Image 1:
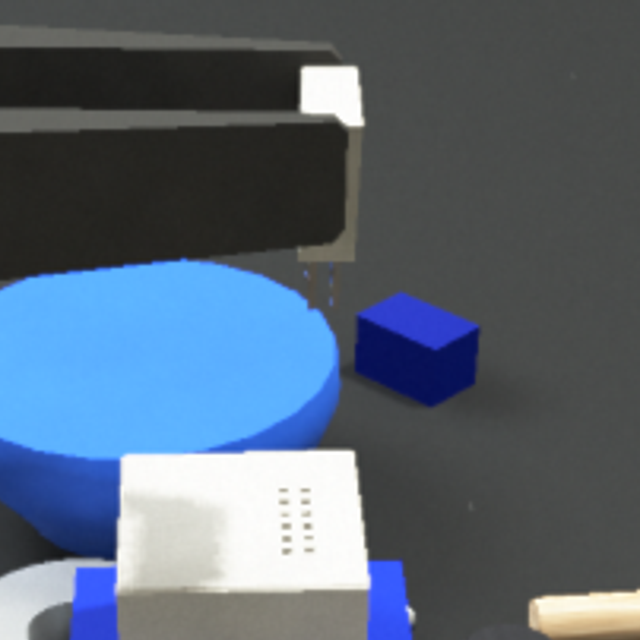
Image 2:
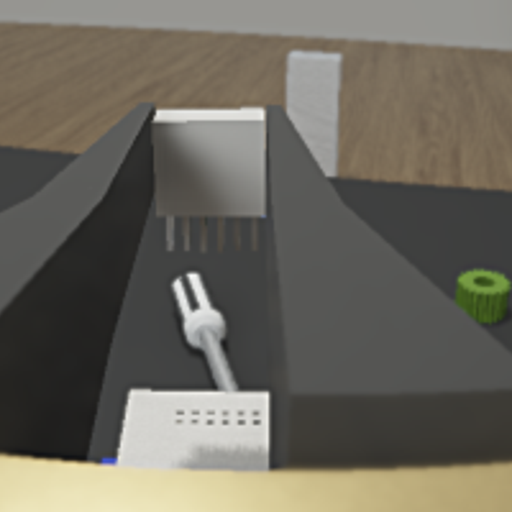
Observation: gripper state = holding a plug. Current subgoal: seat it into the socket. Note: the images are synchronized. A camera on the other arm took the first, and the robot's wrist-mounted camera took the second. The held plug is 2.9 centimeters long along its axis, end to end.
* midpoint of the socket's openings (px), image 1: (296, 519)
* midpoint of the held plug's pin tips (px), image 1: (321, 282)
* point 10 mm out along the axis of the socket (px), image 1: (297, 467)
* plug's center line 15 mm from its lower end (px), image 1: (326, 187)
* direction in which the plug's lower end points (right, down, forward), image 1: [0.03, 0.77, 0.64]
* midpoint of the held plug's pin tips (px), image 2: (212, 247)
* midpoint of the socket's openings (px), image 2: (218, 417)
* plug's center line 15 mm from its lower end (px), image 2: (210, 179)
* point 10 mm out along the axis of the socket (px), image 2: (218, 381)
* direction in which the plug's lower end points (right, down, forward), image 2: [0.00, 0.97, 0.24]
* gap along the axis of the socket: 42.1 mm
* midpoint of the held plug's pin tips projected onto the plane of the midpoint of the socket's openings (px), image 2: (213, 408)
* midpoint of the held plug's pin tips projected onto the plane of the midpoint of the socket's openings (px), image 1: (315, 515)
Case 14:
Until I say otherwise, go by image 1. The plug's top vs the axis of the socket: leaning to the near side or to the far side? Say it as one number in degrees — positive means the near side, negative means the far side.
-2
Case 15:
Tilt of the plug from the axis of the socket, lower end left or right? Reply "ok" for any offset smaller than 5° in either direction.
ok
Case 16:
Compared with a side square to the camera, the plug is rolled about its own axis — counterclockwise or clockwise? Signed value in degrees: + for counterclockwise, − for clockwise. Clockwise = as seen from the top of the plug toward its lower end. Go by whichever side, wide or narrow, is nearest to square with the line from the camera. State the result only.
+3
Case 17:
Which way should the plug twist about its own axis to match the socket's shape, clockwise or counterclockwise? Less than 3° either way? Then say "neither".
neither
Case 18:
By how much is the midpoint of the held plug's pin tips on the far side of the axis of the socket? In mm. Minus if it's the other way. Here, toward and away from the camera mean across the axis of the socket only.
+1.2
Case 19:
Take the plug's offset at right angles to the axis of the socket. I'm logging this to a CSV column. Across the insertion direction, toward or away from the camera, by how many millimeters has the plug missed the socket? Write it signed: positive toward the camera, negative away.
-1.2
